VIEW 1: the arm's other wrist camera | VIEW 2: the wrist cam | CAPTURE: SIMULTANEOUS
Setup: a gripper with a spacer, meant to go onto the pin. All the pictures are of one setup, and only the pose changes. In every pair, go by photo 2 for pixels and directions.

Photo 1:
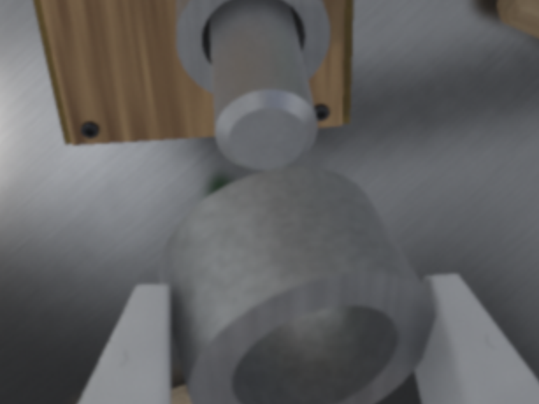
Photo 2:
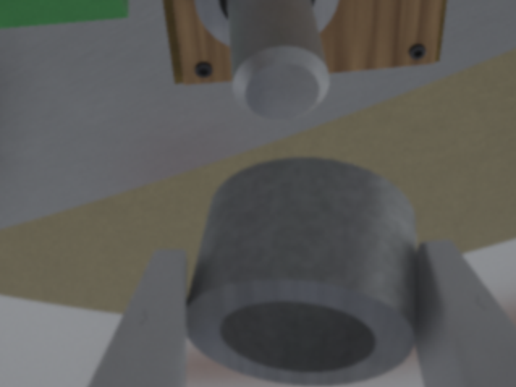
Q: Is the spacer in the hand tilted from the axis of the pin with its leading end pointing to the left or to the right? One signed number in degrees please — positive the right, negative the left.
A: 12
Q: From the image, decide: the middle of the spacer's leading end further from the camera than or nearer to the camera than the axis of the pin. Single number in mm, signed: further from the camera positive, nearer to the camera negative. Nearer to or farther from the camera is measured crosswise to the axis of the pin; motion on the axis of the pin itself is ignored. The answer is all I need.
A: 2.4
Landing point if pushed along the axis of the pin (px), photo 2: [293, 101]
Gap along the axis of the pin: 26.7 mm

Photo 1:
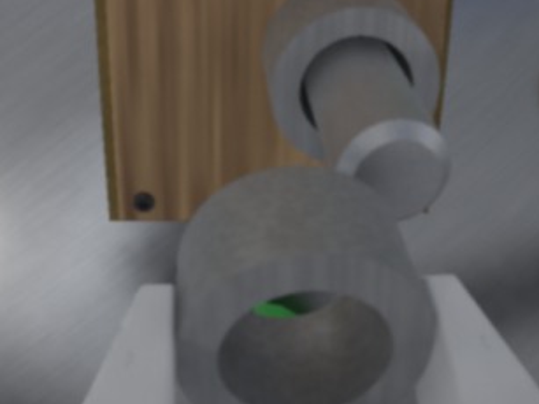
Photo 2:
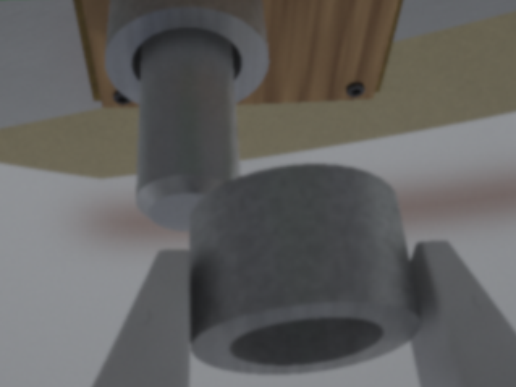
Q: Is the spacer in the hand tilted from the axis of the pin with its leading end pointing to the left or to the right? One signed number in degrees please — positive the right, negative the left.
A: 0
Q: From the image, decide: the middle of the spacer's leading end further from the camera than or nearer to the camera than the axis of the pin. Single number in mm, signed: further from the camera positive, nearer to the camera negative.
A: -7.4
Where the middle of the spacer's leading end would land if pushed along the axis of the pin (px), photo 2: [290, 182]
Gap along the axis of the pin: 5.9 mm

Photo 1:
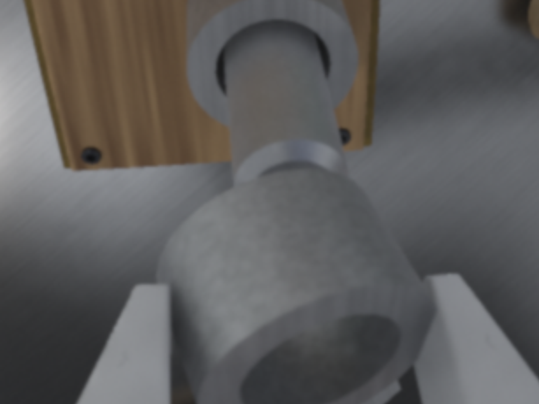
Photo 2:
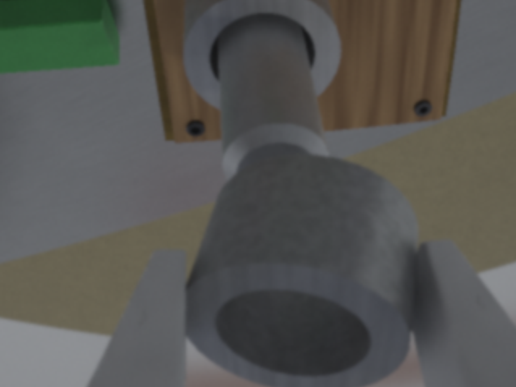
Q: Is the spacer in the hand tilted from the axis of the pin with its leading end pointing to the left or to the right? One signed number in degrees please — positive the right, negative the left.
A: 15
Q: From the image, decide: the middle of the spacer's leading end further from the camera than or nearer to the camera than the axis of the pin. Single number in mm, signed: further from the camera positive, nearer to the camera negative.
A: 1.2
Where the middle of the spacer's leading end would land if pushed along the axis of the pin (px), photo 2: [306, 173]
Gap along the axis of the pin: 11.4 mm
